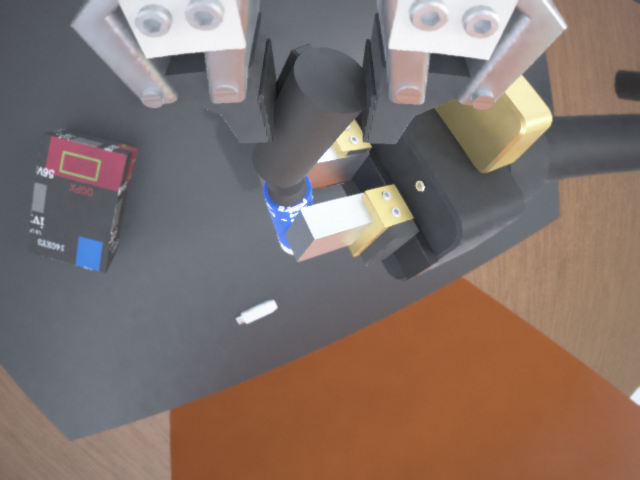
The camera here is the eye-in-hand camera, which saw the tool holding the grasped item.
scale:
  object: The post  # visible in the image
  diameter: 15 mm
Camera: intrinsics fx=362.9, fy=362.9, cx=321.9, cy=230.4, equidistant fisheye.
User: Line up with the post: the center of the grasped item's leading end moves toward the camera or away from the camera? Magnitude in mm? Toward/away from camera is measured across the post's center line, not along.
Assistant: 2 mm away

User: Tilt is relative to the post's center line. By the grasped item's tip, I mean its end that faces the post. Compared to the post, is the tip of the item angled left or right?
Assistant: Left.

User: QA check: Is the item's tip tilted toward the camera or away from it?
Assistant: The tip is tilted 7° away from the camera.

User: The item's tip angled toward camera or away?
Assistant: away

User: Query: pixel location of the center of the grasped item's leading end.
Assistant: (280, 160)

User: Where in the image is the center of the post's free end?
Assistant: (284, 172)

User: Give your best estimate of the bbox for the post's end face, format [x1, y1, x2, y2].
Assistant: [277, 167, 291, 178]

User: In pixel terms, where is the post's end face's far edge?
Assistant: (283, 167)

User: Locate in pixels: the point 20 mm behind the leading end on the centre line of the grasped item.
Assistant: (301, 127)

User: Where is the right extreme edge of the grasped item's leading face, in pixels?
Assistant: (307, 159)

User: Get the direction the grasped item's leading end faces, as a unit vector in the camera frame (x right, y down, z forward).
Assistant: [-0.37, 0.26, 0.89]

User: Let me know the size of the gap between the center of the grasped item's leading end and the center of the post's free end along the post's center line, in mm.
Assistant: 13

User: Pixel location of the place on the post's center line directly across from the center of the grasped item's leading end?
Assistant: (280, 153)

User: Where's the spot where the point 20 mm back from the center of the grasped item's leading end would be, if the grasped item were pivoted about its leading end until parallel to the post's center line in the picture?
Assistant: (273, 122)

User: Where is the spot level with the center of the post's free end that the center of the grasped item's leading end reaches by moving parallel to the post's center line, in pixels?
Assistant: (284, 178)
